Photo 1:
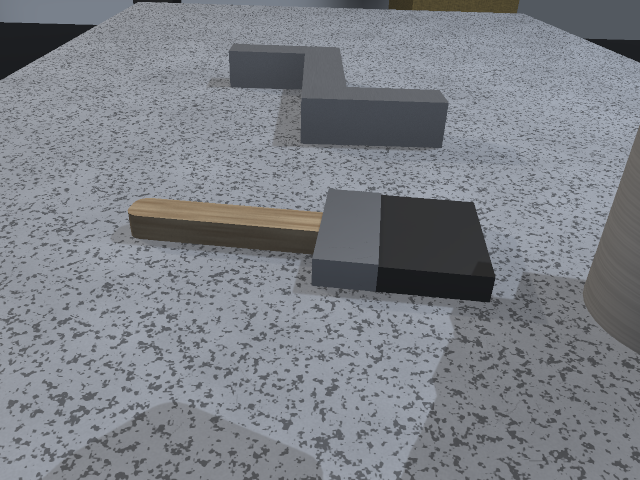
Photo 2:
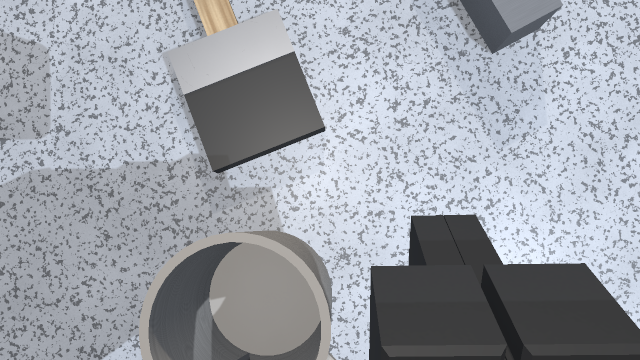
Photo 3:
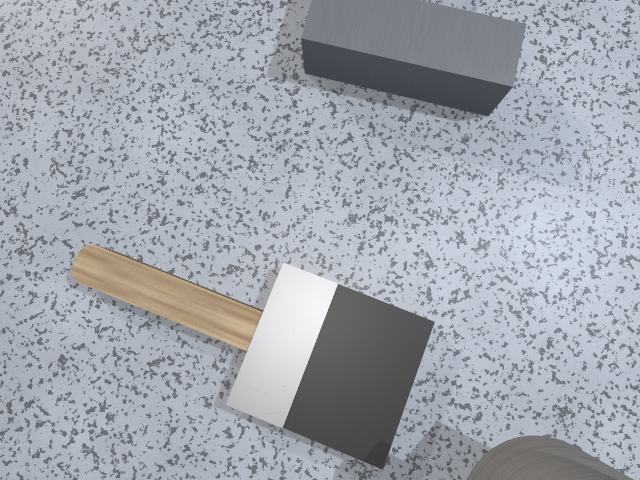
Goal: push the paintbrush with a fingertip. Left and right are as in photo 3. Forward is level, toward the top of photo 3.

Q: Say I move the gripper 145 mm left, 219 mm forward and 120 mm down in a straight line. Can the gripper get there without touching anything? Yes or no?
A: Yes
